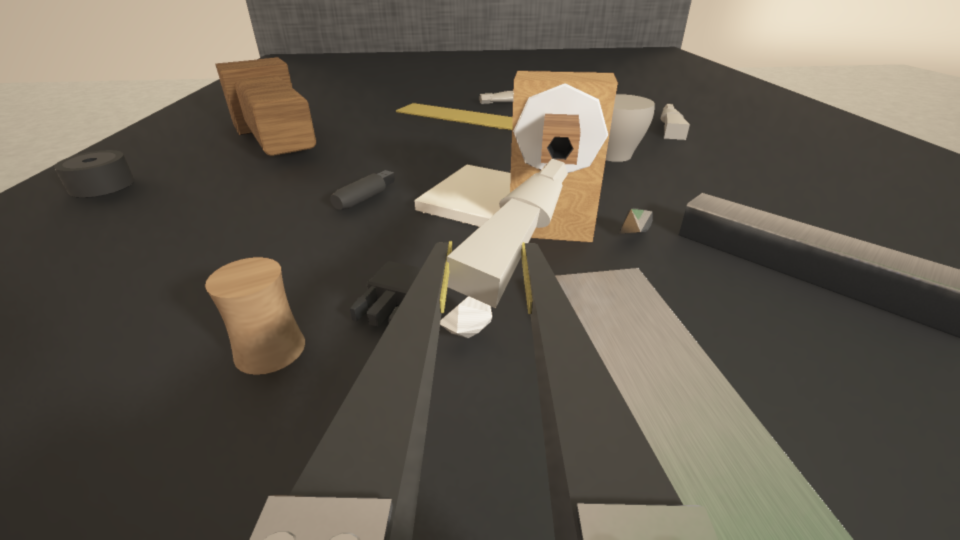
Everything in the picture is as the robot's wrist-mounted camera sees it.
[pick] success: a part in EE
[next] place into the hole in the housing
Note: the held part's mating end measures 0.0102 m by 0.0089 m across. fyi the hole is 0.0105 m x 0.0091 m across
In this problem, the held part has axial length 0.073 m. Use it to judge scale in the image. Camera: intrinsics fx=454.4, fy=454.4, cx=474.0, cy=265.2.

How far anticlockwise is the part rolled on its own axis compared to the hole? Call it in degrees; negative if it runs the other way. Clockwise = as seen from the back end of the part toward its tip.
-8

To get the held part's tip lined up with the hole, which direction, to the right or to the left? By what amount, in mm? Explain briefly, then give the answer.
Tip at (556, 169), hole at (560, 148)
Gap along the axis ≈ 15.0 mm
Pushed straight in, it lands at (556, 156)
Its miss has a component of 3.5 px to the left
Scale that way ≈ 2.37 px/mm
Offset = 3.5 / 2.37 = 1.5 mm
Answer: 1.5 mm right

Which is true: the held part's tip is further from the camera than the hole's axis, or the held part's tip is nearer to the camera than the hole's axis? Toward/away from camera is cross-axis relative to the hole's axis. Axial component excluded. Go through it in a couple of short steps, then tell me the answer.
Tip at (556, 169), hole at (560, 148)
Gap along the axis ≈ 15.0 mm
Pushed straight in, it lands at (556, 156)
Its miss has a component of 8.1 px further from the camera
Scale that way ≈ 2.26 px/mm
Offset = 8.1 / 2.26 = 3.6 mm
Answer: further

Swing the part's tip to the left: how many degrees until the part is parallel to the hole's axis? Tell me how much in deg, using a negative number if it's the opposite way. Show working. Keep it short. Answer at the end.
Tip at (556, 169)
50 mm back along its center line: (503, 239)
If it were straight, that would be at (554, 230)
The difference has a component of 51.6 px to the left
At about 3.11 px/mm, that's 51.6 / 3.11 = 16.6 mm
Its back end leans asin(16.6 / 50) = 19° that way, so its tip points to the right
Answer: 19

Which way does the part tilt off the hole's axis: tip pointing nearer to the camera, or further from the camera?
nearer

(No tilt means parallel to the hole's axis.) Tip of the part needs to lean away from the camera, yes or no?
Yes

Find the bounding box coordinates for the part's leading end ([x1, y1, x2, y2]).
[545, 159, 567, 179]

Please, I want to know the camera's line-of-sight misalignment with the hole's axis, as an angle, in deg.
19

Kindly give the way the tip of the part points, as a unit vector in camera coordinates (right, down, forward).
[0.47, -0.60, 0.65]
